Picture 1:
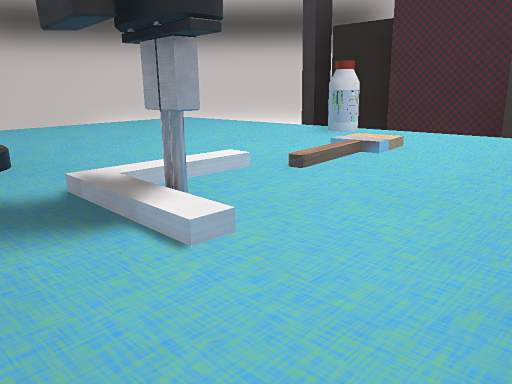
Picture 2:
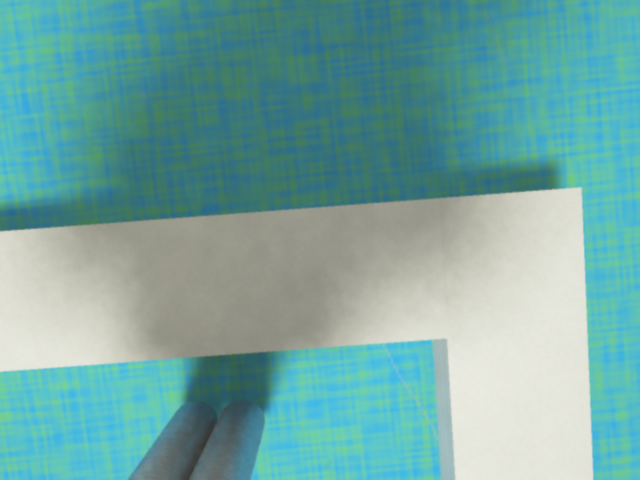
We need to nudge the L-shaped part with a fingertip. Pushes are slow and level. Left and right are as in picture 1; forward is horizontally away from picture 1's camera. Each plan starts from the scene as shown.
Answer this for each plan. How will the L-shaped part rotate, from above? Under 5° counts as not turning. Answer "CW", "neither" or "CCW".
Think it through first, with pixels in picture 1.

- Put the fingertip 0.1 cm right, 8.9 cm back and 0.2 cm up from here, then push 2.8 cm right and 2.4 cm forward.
Center of mass: [161, 181]
Path: [143, 231] to [208, 215]
Looking along the push, its line passes 9.6 cm right of the center of mass.
Pushing on the right turns it counterclockwise.
Answer: CCW

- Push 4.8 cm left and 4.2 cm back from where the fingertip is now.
Center of mass: [161, 181]
Path: [176, 190] to [80, 209]
Looking along the push, its line passes 2.8 cm left of the center of mass.
Pushing on the left turns it clockwise.
Answer: CW

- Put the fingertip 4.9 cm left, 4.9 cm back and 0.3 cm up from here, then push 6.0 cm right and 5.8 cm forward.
Center of mass: [161, 181]
Path: [73, 207] to [194, 182]
Looking along the push, its line passes 2.9 cm right of the center of mass.
Pushing on the right turns it counterclockwise.
Answer: CCW

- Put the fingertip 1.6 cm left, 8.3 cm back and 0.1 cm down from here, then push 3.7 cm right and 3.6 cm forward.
Center of mass: [161, 181]
Path: [111, 233] to [198, 211]
Looking along the push, its line passes 7.6 cm right of the center of mass.
Pushing on the right turns it counterclockwise.
Answer: CCW

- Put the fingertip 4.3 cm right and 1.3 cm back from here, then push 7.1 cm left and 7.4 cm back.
Center of mass: [161, 181]
Path: [239, 195] to [84, 236]
Looking along the push, its line passes 6.8 cm left of the center of mass.
Pushing on the left turns it clockwise.
Answer: CW

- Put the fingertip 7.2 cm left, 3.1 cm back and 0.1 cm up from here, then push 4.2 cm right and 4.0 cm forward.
Center of mass: [161, 181]
Path: [48, 203] to [135, 187]
The line of the push goes through the center of mass.
That leaves almost no lever to turn it.
Answer: neither

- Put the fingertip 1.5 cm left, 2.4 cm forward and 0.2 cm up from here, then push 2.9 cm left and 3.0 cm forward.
Center of mass: [161, 181]
Path: [161, 180] to [134, 172]
The line of the push goes through the center of mass.
That leaves almost no lever to turn it.
Answer: neither

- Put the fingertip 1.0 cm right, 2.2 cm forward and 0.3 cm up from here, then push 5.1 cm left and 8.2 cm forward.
Center of mass: [161, 181]
Path: [196, 178] to [152, 160]
Looking along the push, its line passes 2.2 cm right of the center of mass.
Pushing on the right turns it counterclockwise.
Answer: CCW
